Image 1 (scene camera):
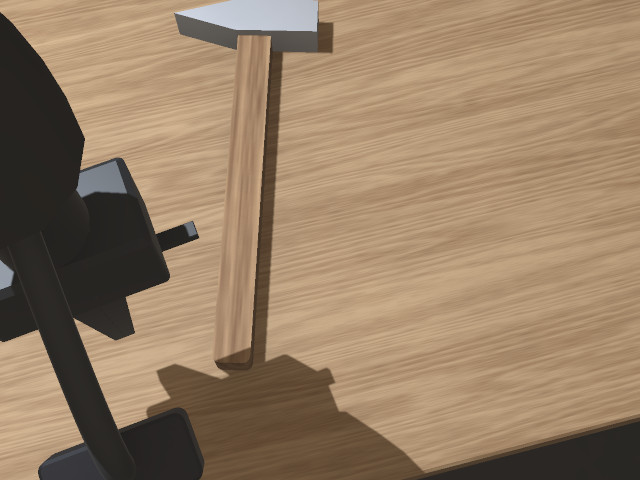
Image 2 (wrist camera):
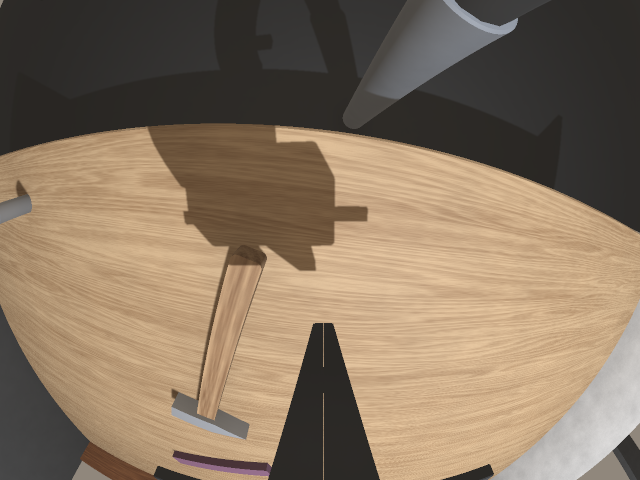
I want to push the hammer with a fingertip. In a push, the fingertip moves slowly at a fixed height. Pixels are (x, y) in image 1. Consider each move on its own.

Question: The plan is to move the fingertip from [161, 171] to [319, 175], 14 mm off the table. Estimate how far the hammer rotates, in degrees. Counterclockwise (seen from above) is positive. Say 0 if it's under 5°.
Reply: 31

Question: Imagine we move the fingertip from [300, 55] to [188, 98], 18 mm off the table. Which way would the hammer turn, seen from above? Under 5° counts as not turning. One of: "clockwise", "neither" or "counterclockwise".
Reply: clockwise

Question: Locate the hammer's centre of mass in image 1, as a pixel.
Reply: [259, 46]

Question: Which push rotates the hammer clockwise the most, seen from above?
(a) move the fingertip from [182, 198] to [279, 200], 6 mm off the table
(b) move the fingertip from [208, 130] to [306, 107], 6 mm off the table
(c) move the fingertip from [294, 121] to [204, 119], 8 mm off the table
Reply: (c)

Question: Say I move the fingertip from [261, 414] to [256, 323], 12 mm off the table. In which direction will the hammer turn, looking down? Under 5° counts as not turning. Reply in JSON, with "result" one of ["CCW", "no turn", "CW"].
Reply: {"result": "no turn"}

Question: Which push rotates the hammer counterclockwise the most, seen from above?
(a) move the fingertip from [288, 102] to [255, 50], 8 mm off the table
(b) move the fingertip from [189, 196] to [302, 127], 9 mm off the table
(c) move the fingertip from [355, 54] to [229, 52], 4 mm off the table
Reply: (b)
